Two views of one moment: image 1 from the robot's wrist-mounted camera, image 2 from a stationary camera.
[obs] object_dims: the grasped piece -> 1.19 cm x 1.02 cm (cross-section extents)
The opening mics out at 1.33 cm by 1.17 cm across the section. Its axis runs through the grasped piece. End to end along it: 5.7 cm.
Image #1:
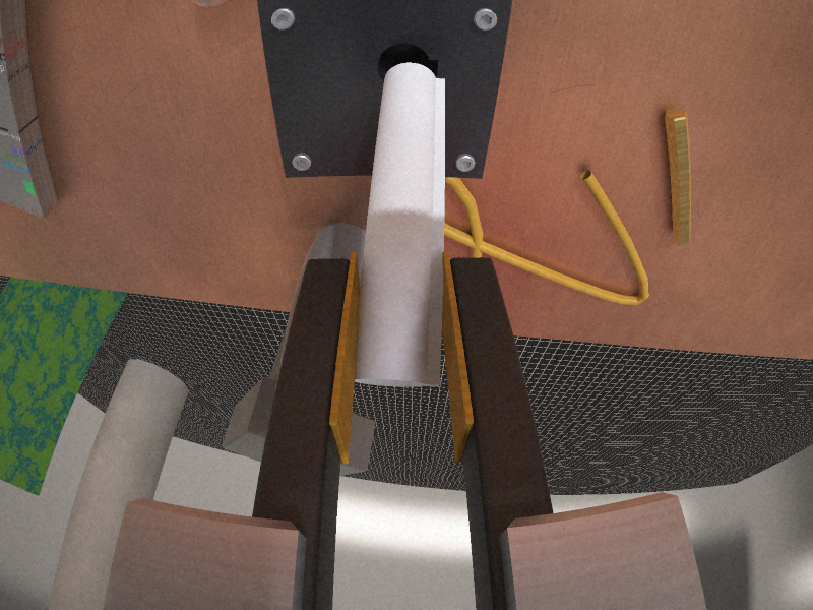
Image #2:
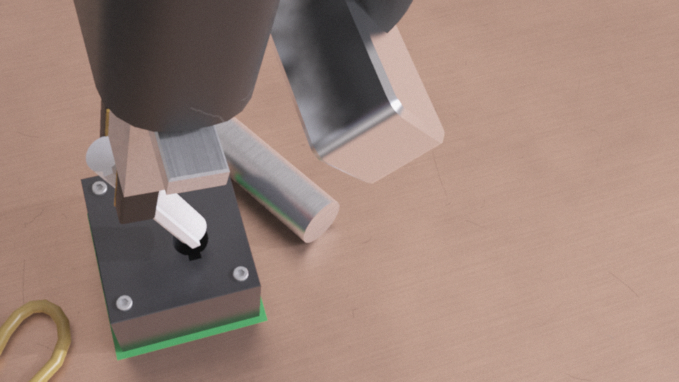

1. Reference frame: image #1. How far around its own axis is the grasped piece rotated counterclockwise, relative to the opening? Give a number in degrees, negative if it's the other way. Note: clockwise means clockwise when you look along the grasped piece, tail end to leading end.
1.5
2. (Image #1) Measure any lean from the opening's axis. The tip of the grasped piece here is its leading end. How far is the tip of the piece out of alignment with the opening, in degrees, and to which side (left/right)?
4.8 degrees, right
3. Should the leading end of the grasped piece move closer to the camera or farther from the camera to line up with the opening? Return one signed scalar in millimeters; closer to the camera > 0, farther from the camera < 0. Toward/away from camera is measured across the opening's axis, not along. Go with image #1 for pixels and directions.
-0.6
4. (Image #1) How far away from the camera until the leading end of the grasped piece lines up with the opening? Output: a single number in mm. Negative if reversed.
0.6
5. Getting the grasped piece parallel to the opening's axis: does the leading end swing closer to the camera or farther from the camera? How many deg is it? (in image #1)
20.1° farther
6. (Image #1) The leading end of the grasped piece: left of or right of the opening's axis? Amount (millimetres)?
1.2 mm right
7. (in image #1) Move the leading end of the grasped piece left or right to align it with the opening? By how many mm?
1.2 mm left
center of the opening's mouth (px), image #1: (403, 67)
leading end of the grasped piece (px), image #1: (410, 81)
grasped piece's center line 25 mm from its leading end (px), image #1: (402, 182)
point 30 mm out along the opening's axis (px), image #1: (406, 127)
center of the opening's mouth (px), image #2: (190, 239)
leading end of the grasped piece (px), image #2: (191, 228)
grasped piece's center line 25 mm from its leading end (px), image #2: (157, 199)
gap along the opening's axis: 10.8 mm
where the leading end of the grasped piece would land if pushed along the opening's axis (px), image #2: (193, 241)
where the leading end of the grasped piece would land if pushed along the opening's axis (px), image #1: (409, 65)
